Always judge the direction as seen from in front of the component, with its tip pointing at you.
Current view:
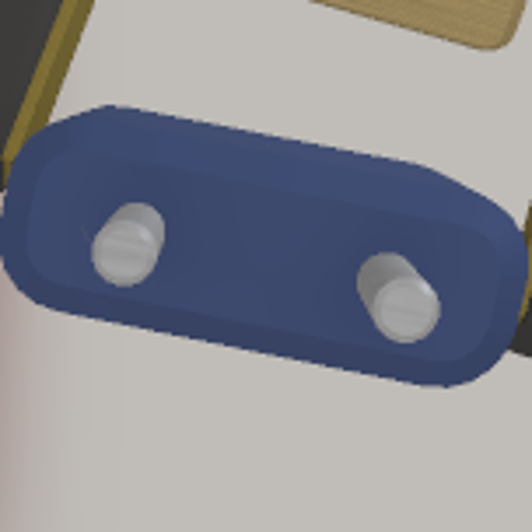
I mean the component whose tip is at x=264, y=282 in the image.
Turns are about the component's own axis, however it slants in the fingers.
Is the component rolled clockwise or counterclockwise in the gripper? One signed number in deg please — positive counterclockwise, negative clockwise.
5.3
